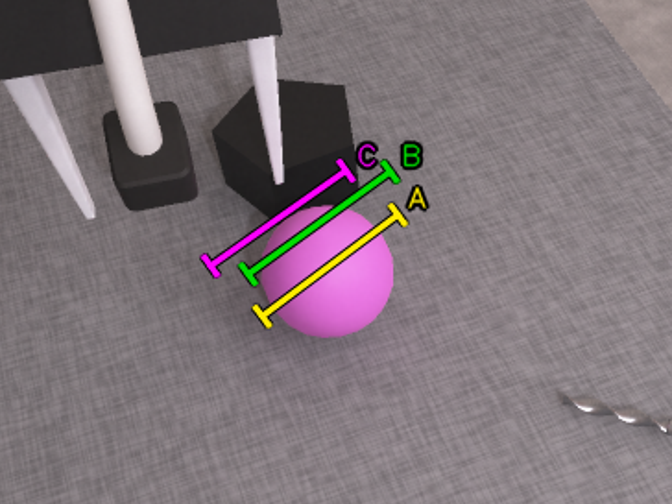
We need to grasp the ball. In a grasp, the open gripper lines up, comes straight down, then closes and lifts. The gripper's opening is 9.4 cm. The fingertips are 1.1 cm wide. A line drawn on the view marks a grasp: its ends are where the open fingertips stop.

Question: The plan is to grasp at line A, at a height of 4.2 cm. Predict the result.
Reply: It's held firmly, and lifts cleanly.
